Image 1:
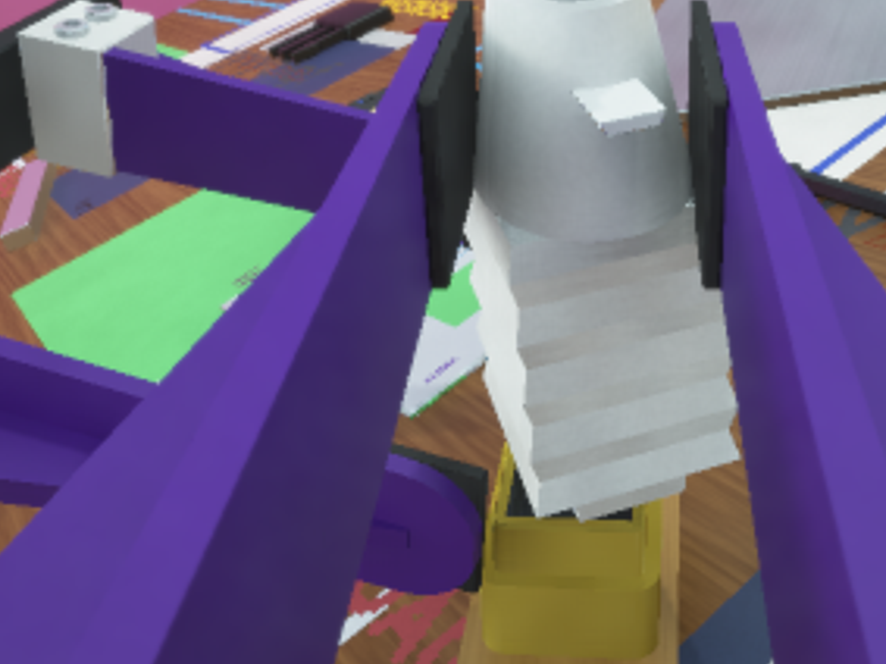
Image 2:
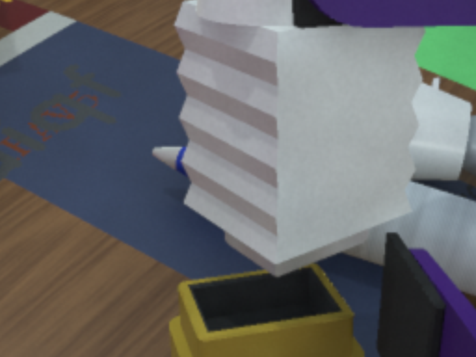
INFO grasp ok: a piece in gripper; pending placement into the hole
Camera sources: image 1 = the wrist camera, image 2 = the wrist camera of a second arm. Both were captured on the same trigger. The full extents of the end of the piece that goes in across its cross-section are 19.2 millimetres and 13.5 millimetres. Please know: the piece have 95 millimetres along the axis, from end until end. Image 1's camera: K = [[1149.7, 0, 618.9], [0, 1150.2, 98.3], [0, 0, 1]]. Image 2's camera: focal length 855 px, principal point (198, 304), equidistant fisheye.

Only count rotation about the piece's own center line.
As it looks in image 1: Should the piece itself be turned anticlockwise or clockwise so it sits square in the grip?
clockwise
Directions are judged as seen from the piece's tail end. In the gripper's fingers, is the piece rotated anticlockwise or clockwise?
anticlockwise
